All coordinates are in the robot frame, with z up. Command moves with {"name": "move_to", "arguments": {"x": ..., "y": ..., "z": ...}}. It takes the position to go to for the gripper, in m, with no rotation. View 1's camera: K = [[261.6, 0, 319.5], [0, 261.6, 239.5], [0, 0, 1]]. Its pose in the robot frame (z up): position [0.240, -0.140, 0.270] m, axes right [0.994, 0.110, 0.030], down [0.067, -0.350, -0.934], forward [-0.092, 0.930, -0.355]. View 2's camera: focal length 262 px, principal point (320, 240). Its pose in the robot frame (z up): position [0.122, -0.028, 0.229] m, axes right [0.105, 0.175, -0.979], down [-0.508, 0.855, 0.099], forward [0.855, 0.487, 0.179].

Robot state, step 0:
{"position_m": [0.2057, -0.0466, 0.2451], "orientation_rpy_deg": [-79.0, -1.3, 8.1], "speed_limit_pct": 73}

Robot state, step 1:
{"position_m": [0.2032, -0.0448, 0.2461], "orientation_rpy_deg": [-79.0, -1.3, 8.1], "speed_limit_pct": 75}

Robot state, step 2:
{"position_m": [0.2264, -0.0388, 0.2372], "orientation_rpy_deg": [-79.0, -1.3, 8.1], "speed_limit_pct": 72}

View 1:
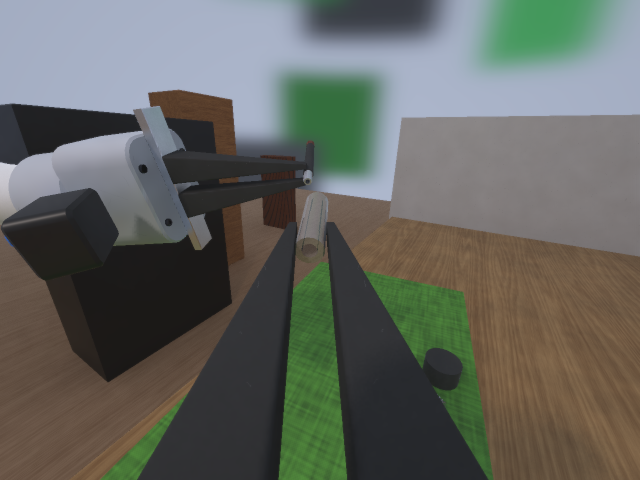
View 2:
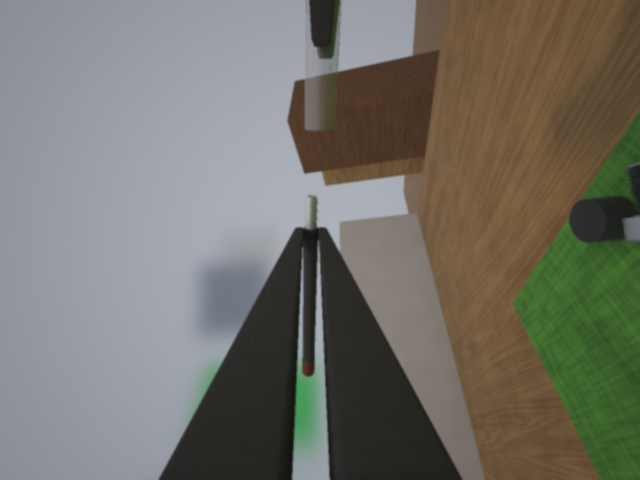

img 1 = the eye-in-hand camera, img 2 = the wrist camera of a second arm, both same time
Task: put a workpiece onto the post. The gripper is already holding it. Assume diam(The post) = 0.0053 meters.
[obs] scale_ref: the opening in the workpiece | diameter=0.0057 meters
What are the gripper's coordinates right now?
[0.2264, -0.0388, 0.2372]
